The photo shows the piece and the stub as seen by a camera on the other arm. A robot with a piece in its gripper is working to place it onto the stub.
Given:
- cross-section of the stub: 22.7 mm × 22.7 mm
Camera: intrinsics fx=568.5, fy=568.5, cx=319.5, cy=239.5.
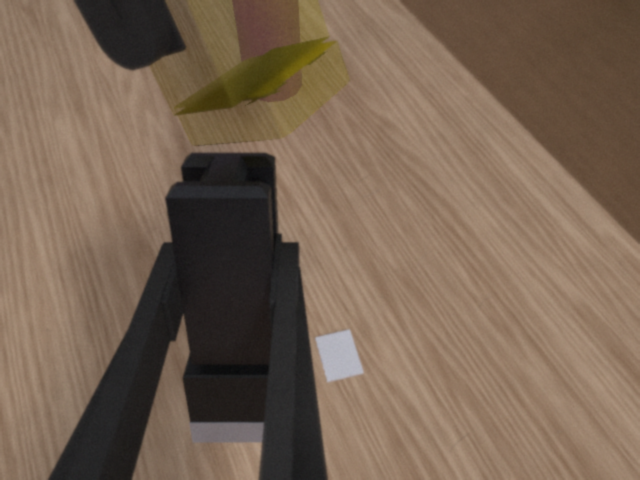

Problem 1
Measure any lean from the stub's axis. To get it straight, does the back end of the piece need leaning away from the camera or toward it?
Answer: Toward the camera
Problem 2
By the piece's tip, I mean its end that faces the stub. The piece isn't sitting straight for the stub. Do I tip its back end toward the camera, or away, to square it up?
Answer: Toward
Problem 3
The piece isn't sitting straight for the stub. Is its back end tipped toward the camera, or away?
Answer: Away
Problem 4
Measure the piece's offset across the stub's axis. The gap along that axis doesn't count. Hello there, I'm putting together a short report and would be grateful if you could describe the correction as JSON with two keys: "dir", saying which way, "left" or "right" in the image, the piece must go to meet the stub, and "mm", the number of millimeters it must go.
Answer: {"dir": "left", "mm": 12}
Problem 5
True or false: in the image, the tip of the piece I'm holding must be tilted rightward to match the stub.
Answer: False
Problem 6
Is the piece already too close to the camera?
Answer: No
